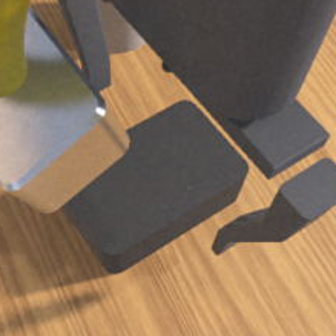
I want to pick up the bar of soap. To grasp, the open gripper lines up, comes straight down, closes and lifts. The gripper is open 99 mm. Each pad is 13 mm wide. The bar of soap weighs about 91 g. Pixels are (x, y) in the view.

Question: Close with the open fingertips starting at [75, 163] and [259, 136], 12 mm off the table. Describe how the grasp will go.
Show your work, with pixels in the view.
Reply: Way in: clear.
The fingers overlap it by 13 mm from their tips.
They meet a corner or a slope.
That's too steep for friction to hold.
Answer: It slips out as the fingers close.
